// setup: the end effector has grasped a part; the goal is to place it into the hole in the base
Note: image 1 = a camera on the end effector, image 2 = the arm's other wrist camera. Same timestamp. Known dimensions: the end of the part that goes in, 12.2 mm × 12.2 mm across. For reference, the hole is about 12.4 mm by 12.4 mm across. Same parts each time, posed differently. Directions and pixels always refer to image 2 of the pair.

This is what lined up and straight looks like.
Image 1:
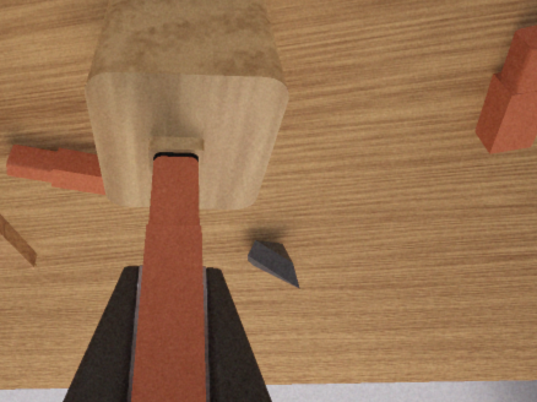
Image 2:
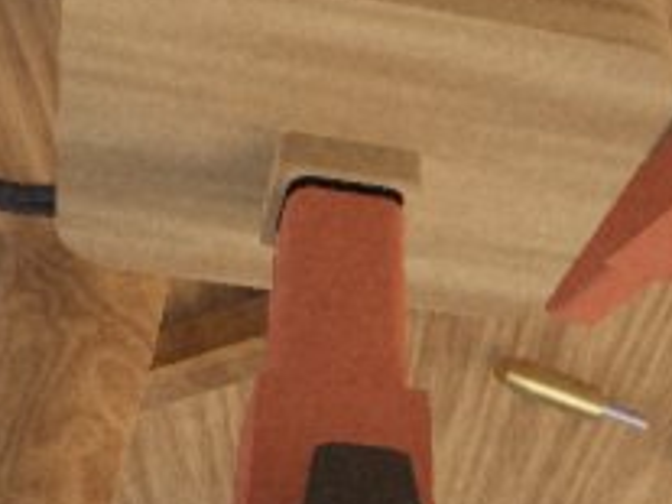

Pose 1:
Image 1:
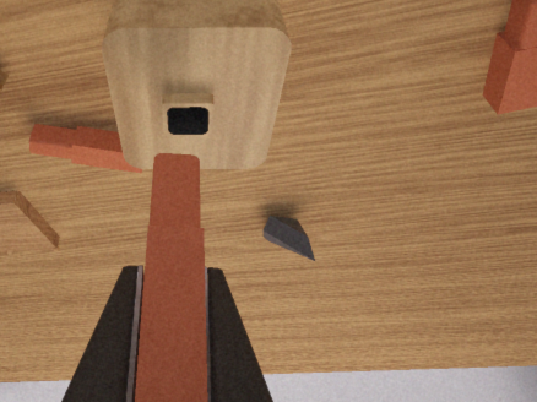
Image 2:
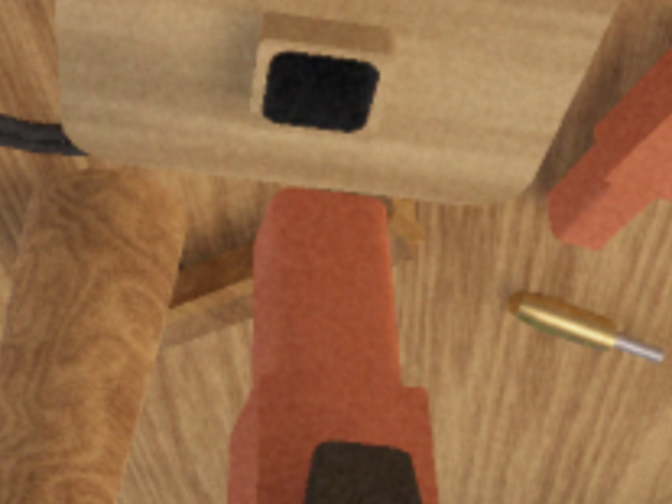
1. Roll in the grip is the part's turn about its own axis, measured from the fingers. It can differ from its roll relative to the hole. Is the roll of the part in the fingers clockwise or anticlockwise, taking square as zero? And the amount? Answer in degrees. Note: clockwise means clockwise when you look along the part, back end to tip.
Clockwise, 4 degrees
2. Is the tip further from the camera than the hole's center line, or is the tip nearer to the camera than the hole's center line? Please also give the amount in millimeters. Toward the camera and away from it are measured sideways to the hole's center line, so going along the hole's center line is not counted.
Further, 3.5 mm
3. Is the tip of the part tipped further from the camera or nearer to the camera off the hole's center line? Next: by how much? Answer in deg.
Nearer, 1 degree
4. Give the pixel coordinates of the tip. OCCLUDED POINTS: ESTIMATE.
(319,223)
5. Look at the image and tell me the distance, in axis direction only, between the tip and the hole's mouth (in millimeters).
15.4 mm
